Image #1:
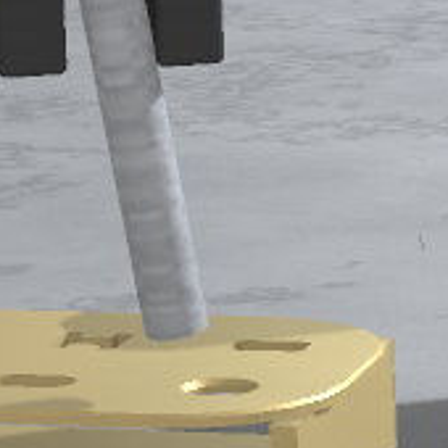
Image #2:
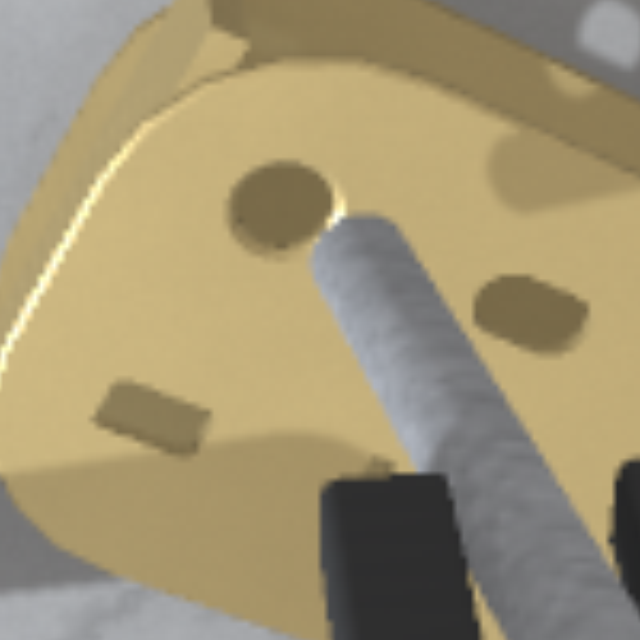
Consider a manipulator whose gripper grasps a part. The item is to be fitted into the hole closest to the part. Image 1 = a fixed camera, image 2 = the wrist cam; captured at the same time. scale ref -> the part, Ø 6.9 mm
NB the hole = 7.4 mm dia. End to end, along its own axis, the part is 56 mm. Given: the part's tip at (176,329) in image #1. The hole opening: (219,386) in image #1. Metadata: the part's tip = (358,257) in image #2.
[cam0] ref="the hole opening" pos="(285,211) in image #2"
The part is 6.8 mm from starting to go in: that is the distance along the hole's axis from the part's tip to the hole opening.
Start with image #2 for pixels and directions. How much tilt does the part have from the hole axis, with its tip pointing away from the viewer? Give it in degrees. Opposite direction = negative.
3
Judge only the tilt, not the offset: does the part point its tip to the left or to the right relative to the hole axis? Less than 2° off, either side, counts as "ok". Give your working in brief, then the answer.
Tip at (358,257)
30 mm back along its center line: (499,500)
If it were straight, that would be at (414,541)
The difference has a component of 90.3 px to the right
At about 17.21 px/mm, that's 90.3 / 17.21 = 5.2 mm
Its tail end leans asin(5.2 / 30) = 10° that way, so its tip points to the left
Final answer: Left
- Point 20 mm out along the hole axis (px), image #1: (212,206)
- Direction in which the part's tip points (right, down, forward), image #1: [0.20, 0.96, 0.19]
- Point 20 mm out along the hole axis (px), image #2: (311,376)
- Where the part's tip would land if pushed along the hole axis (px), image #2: (347,205)
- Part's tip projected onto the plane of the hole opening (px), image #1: (179,390)
